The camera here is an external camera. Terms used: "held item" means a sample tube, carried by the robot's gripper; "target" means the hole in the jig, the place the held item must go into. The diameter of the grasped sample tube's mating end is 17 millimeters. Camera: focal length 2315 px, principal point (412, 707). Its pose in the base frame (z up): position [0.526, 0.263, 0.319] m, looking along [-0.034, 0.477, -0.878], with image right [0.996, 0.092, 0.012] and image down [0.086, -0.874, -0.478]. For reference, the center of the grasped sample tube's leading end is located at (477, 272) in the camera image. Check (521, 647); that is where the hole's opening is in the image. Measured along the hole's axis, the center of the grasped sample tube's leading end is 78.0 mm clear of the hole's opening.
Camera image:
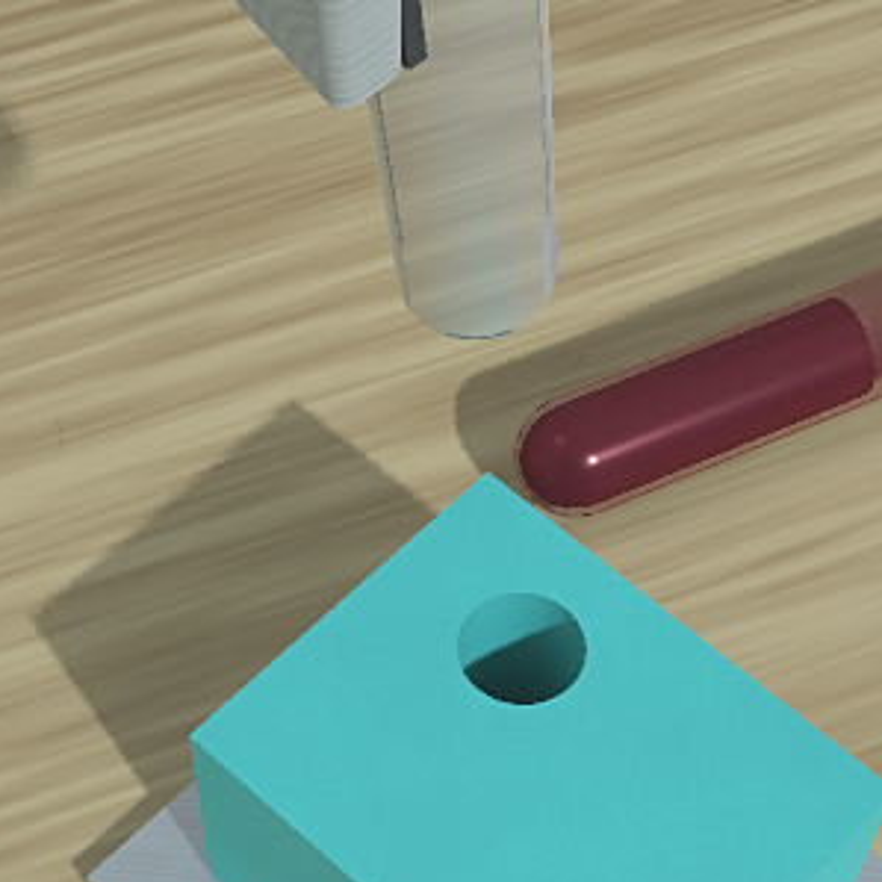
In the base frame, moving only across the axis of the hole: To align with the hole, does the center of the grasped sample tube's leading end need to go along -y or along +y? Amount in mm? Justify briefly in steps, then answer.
Move right ≈ 8.8 mm, along [1.00, 0.01, 0.00]
Move farther from the camera ≈ 0.3 mm, along [-0.01, 1.00, 0.00]
y: 8.8 × 0.01 + 0.3 × 1.0 = 0.4 mm
Answer: 0.4 mm +y
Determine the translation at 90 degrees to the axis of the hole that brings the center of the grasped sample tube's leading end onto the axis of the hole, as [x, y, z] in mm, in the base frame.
[8.8, 0.3, 0.0]
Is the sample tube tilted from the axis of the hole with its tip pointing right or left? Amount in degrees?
4° right
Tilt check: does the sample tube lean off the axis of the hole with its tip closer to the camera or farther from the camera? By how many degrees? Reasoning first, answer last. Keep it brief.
Tip at (477, 272)
30 mm back along its center line: (460, 111)
If it were straight, that would be at (489, 66)
The difference has a component of 42.6 px closer to the camera
At about 8.03 px/mm, that's 42.6 / 8.03 = 5.3 mm
Its upper end leans asin(5.3 / 30) = 10° that way, so its tip points farther from the camera
Answer: 10° farther
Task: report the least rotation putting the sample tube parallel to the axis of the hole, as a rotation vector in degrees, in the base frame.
[-10, 4, 0]
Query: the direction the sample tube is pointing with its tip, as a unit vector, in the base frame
[0.07, 0.18, -0.98]
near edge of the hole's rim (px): (517, 704)
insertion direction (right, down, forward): [-0.01, 0.48, 0.88]
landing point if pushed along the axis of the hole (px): (456, 644)
